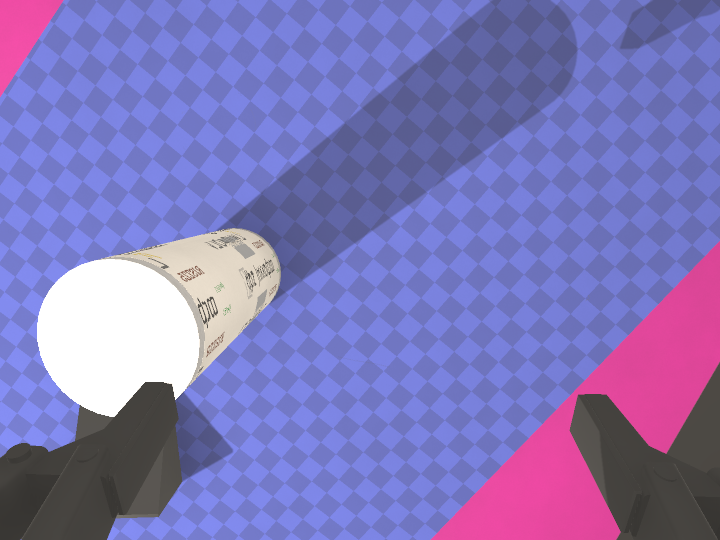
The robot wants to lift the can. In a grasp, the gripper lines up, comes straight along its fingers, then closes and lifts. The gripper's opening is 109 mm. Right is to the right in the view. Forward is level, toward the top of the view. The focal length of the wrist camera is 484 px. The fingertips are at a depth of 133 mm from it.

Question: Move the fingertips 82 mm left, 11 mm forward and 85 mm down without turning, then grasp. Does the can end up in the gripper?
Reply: Yes

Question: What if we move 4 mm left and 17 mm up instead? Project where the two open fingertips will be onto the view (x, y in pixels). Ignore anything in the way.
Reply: [129, 430] and [582, 443]

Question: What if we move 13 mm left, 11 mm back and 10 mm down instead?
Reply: [149, 419] and [512, 430]
